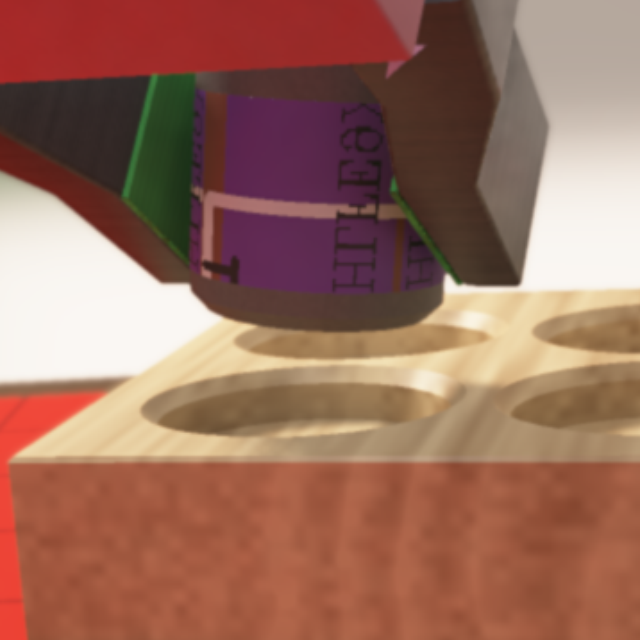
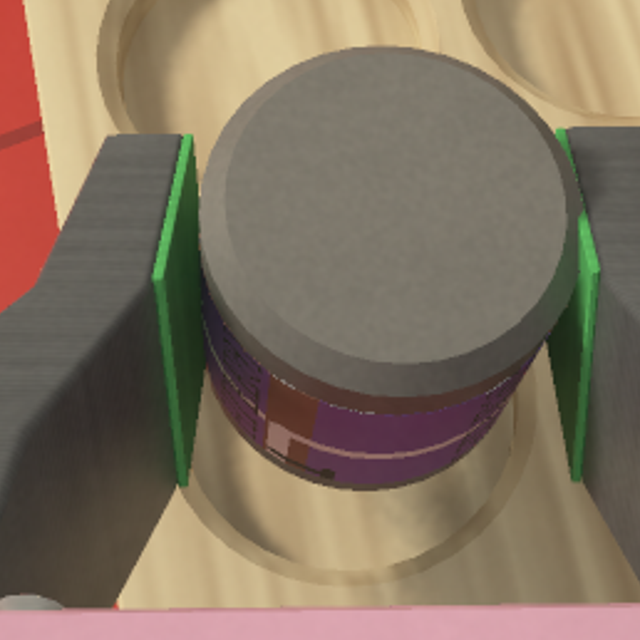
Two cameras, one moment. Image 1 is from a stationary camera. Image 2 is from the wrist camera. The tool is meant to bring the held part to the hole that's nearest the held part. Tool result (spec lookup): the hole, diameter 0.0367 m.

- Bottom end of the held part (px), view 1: (315, 309)
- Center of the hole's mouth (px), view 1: (302, 398)
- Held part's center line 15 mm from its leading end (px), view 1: (321, 187)
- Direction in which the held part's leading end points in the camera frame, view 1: [-0.04, 0.95, 0.30]
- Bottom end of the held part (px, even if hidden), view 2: (359, 343)
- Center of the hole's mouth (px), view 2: (347, 395)
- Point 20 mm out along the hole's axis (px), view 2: (342, 333)
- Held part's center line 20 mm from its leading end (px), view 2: (380, 264)
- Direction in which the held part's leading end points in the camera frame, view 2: [-0.09, 0.39, 0.92]
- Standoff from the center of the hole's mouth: 10.7 mm
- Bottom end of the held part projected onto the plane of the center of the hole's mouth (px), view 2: (360, 376)
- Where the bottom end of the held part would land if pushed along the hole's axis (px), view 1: (320, 394)
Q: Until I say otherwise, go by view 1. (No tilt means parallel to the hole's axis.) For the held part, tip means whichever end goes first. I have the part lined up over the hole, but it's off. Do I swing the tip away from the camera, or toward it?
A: Toward the camera.
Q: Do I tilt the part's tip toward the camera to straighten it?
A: Yes.
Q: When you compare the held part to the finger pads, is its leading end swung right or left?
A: Left
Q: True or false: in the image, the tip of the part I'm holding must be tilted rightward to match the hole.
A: True
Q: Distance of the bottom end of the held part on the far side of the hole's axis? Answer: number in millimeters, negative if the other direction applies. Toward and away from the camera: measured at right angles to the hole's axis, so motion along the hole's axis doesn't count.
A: 1.3
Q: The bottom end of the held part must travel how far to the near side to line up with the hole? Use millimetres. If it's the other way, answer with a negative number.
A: 1.3
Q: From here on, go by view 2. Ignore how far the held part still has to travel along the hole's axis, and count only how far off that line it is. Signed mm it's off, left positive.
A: -1.6 mm
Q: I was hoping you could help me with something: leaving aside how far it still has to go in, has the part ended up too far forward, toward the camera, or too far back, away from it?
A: back
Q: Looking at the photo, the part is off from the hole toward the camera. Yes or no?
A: No
